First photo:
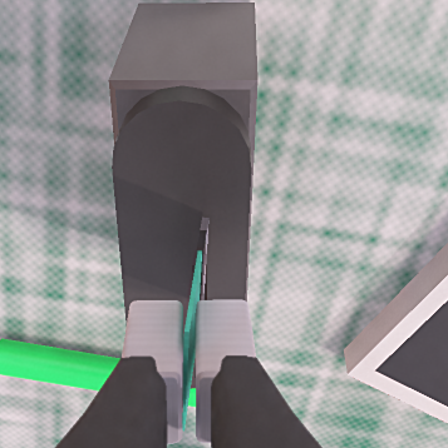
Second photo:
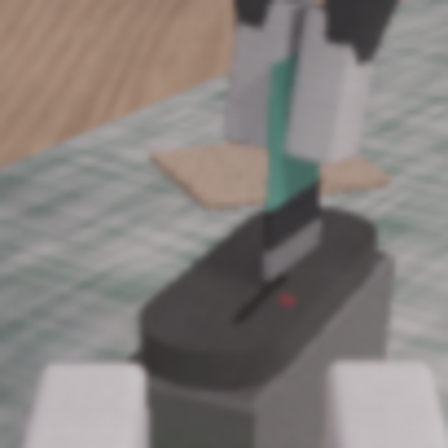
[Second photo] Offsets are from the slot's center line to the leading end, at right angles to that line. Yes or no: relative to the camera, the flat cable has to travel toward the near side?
Yes

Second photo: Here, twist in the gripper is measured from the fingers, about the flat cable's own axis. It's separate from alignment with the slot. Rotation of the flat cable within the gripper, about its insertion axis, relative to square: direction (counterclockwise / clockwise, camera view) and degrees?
clockwise, 3°

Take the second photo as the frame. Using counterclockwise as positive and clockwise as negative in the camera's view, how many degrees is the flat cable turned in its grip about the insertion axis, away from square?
-3°

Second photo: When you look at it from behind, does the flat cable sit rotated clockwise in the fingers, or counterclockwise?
clockwise

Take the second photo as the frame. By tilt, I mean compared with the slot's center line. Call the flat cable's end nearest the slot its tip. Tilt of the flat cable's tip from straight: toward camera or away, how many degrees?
Toward, 3°

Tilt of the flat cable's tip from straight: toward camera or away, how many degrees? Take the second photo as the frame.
Toward, 3°

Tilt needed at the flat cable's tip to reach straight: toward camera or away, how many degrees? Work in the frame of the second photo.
Away, 3°

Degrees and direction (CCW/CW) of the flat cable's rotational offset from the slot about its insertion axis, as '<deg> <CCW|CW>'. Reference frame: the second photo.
3 CW

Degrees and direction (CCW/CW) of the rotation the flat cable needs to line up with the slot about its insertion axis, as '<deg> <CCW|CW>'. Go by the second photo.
3 CCW

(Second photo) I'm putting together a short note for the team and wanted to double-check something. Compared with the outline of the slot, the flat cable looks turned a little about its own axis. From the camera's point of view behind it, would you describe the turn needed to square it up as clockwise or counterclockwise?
Counterclockwise

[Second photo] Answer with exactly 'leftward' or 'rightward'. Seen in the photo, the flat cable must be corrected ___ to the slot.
leftward

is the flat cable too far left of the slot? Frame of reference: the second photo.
no

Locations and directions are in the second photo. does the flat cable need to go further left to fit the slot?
yes
